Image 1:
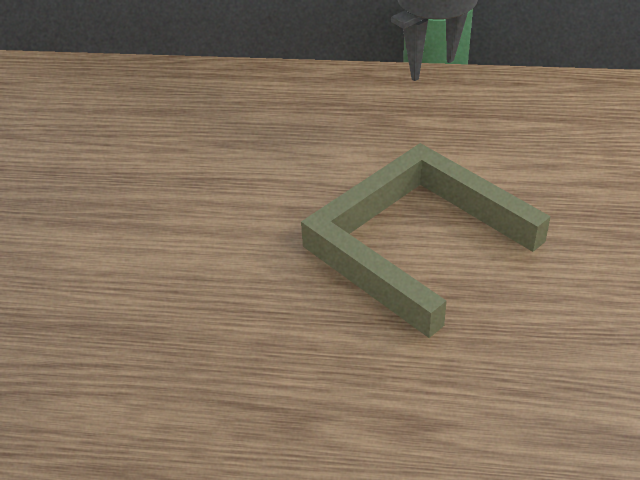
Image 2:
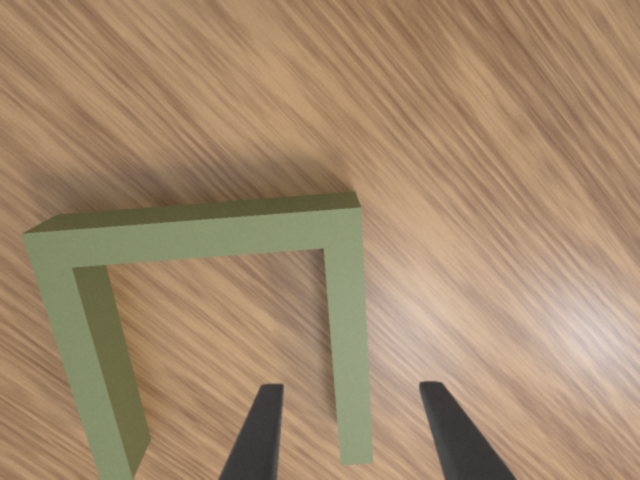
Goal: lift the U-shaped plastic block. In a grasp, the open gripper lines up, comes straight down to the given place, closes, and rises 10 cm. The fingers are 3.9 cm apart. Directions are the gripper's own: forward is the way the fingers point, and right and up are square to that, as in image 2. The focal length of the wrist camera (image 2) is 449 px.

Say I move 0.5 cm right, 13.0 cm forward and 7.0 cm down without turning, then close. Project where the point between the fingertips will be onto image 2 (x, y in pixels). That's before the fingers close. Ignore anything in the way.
(340, 343)

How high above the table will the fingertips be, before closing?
0.7 cm

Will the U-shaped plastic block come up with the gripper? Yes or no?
Yes

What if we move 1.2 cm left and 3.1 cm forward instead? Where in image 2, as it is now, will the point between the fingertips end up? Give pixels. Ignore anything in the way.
(309, 329)

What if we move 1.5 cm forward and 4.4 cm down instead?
(346, 464)

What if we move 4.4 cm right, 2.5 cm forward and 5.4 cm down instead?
(459, 460)

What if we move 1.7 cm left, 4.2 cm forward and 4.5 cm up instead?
(293, 198)

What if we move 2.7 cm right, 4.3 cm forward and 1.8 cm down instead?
(409, 352)

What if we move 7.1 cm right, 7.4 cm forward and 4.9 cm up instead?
(513, 168)
